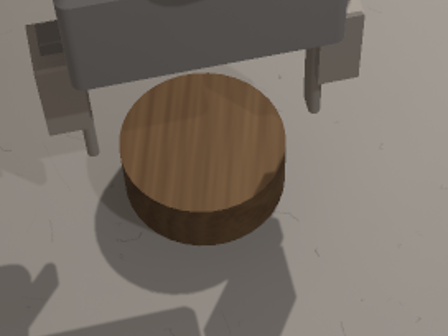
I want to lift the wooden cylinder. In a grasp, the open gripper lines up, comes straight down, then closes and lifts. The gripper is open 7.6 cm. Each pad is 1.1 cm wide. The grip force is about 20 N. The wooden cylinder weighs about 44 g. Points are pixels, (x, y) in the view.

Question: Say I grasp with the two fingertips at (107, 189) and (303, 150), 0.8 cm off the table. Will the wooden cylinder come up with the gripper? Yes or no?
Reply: Yes
